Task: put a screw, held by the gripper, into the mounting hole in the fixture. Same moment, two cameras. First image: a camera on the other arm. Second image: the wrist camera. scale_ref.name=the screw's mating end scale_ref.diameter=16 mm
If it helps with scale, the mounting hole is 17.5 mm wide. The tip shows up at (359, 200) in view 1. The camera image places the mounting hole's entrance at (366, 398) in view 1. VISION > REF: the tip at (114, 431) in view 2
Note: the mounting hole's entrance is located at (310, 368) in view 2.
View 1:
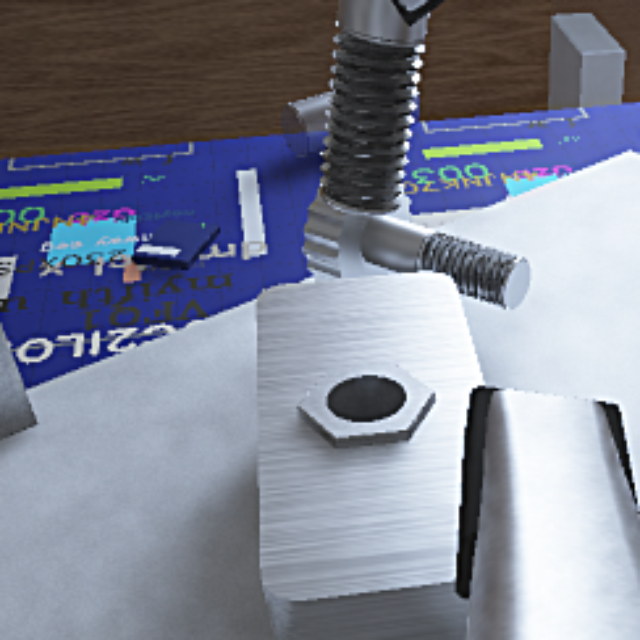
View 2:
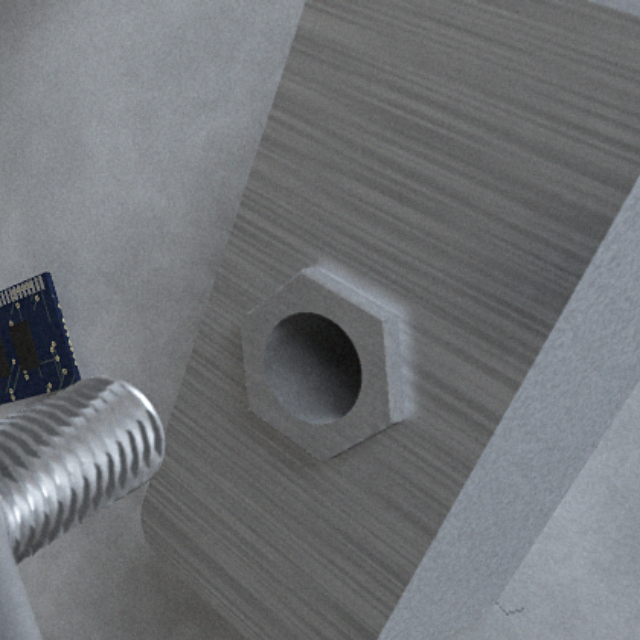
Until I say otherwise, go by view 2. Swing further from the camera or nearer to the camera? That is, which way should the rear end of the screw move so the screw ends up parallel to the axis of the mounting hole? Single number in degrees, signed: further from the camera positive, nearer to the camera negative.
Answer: 11
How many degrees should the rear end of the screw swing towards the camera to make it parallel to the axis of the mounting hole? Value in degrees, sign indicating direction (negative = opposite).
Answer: -11
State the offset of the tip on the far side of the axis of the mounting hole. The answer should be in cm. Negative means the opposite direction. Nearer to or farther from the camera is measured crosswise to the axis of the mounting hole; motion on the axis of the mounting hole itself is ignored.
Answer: -0.5
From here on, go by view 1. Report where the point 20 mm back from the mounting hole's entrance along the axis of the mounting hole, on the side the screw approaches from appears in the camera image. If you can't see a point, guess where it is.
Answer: (358, 318)
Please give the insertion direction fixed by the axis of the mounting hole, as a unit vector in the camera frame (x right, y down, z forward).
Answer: [0.00, 0.74, 0.68]
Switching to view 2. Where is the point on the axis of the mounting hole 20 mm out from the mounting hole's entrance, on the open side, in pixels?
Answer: (217, 400)
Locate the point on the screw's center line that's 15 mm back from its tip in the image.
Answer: (43, 470)
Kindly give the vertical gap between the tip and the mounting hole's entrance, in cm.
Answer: 4.3 cm
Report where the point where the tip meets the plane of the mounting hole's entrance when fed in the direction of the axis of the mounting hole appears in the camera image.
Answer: (333, 356)
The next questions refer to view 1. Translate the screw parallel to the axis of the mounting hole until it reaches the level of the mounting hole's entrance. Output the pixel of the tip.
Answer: (377, 386)
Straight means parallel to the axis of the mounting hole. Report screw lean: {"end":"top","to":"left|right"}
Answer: {"end":"top","to":"right"}
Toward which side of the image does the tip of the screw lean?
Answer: Left
